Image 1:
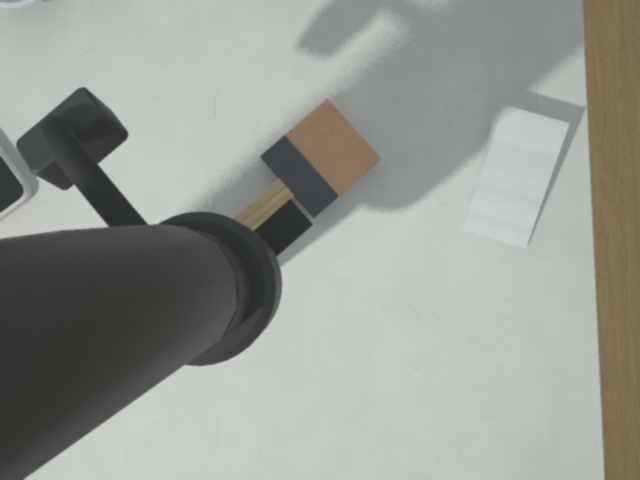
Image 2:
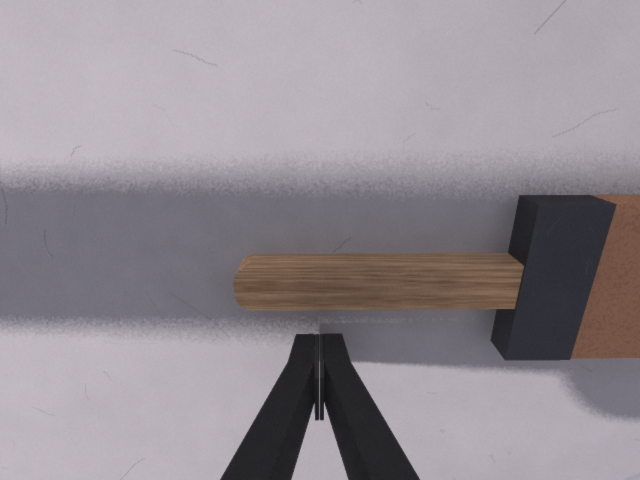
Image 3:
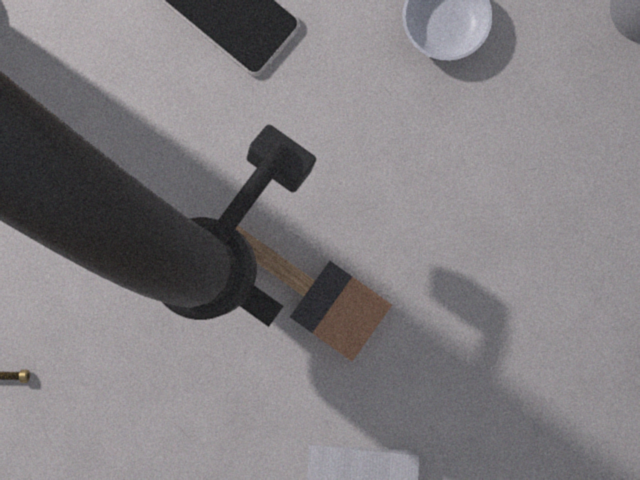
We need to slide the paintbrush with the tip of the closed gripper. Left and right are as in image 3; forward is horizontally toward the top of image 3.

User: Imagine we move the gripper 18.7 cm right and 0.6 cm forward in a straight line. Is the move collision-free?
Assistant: No
